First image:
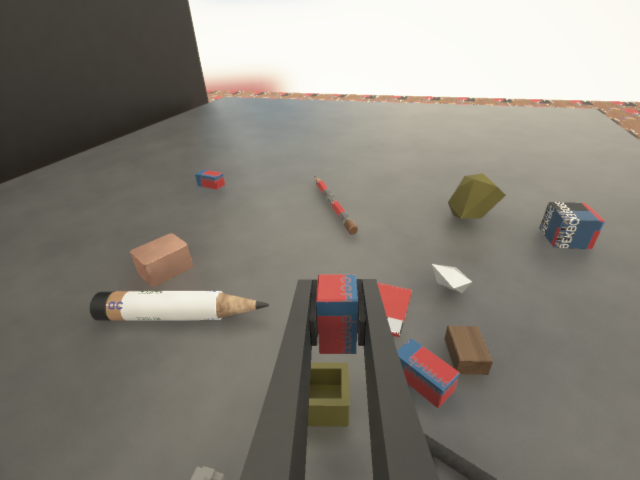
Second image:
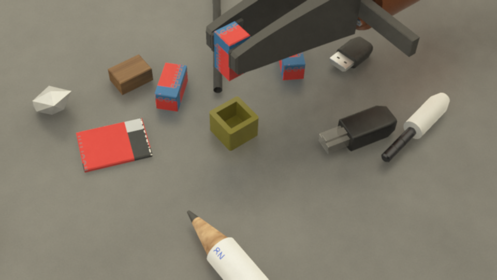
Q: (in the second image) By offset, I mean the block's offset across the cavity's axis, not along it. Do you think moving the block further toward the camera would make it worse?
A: No

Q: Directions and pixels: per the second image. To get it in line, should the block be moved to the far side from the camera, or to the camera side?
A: To the camera side, 6.7 mm.

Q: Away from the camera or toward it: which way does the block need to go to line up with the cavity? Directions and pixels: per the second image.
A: toward

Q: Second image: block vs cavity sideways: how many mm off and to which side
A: 1.2 mm, left

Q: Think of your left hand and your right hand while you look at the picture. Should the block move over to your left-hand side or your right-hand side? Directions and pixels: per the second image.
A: It should move over to the right-hand side.
